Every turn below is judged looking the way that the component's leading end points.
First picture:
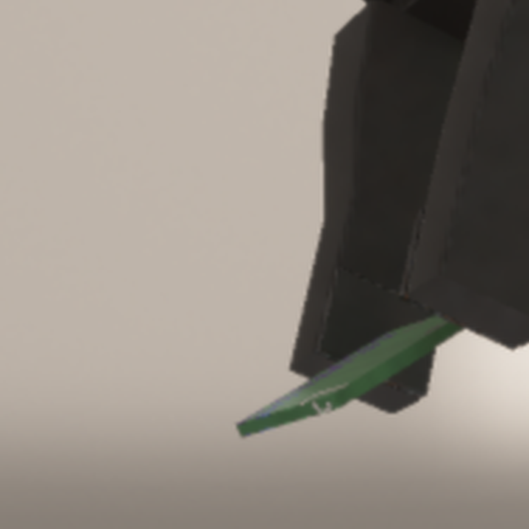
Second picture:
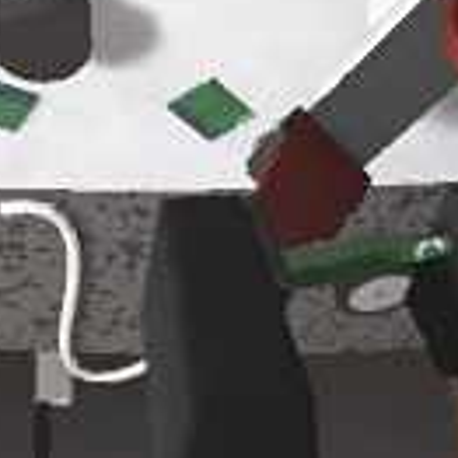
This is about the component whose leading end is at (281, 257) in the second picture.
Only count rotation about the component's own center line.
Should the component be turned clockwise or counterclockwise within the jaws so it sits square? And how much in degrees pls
clockwise, 7°

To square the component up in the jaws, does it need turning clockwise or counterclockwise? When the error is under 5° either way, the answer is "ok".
clockwise
